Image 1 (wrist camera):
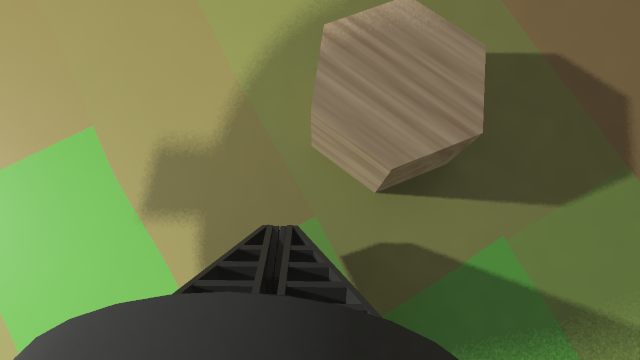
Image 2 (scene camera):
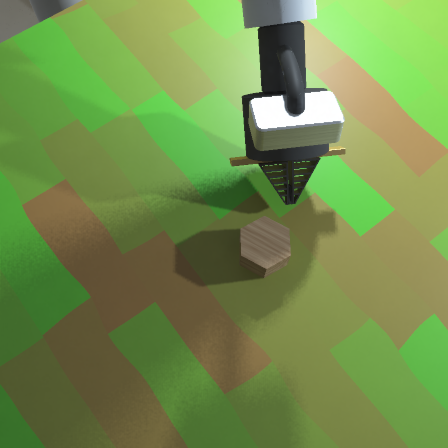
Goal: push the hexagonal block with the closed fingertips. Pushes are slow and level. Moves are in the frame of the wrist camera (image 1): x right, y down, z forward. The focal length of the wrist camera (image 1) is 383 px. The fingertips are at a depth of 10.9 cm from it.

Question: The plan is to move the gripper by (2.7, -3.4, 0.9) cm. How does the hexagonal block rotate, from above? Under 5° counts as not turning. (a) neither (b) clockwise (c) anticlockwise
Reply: a

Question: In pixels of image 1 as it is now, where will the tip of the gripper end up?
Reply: (370, 121)

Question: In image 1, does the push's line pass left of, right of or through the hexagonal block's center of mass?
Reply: Through it
